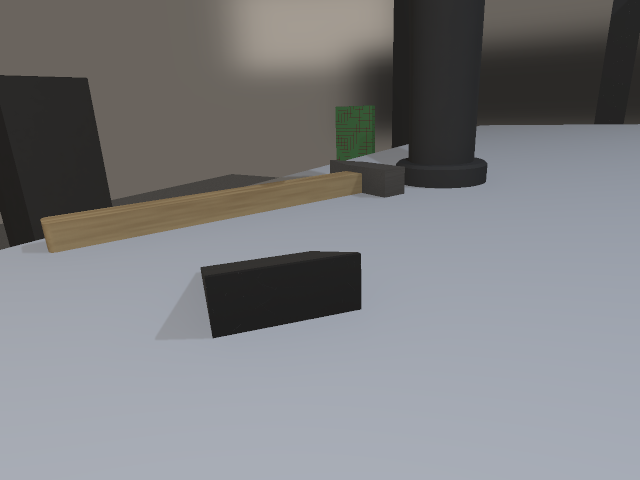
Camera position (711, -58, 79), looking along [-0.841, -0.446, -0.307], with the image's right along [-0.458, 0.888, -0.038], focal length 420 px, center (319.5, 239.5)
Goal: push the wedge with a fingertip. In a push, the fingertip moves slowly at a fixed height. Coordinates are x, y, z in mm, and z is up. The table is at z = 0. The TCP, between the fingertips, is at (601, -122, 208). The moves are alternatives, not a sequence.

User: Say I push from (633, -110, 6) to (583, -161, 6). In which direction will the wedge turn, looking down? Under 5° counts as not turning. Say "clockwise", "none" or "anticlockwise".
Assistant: clockwise

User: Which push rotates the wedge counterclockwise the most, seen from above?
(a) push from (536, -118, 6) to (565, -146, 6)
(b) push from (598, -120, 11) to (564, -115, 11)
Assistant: (b)

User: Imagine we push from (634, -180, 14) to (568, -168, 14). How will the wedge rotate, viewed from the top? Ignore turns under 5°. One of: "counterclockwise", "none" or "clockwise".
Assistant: clockwise

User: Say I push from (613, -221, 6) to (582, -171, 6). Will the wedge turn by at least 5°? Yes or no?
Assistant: No

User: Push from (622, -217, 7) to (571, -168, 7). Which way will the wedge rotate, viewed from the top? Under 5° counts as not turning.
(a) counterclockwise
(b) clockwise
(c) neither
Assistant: b

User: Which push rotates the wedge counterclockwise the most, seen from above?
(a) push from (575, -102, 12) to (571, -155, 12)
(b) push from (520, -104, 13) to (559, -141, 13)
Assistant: (a)
